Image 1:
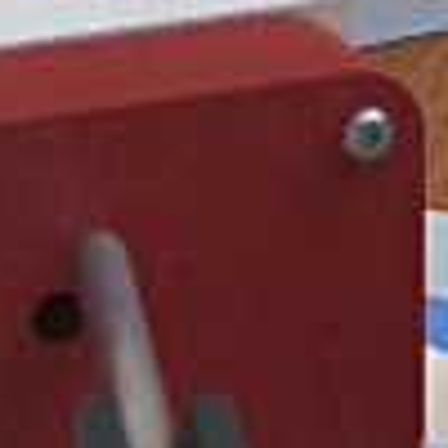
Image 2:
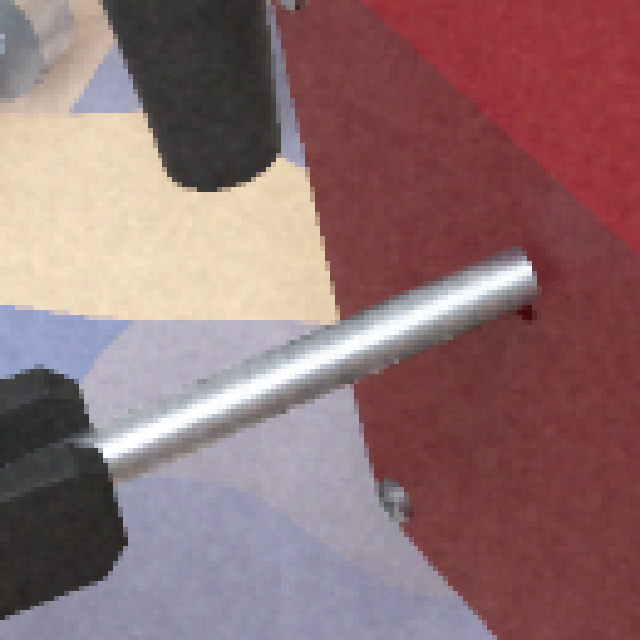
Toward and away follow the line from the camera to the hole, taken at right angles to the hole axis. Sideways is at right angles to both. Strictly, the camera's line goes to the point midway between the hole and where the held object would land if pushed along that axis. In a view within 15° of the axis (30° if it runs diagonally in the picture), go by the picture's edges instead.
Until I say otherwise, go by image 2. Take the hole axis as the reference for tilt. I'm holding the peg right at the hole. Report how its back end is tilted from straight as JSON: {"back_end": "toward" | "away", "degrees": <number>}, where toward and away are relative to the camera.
{"back_end": "away", "degrees": 9}

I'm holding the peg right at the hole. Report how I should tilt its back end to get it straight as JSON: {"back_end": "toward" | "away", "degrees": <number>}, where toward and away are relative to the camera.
{"back_end": "toward", "degrees": 9}

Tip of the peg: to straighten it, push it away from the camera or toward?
Away

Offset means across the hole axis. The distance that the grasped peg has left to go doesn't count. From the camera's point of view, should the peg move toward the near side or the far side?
Toward the far side.

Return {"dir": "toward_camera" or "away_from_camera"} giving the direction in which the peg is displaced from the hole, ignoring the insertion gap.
{"dir": "toward_camera"}

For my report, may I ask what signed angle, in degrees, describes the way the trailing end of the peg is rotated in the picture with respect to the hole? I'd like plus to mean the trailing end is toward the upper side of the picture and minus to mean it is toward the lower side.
+6°

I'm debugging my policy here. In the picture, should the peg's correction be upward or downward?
Downward

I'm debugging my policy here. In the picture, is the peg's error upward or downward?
Upward

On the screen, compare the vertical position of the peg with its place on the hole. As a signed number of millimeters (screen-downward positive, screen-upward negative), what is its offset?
-1 mm
